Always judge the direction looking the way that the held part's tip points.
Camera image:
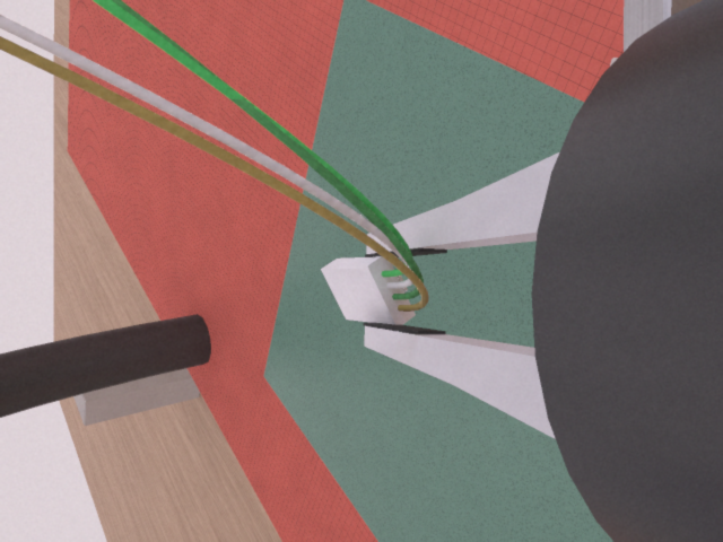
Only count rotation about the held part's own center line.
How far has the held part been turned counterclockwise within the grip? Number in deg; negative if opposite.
31.9

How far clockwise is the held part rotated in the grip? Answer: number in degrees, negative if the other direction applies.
-31.9
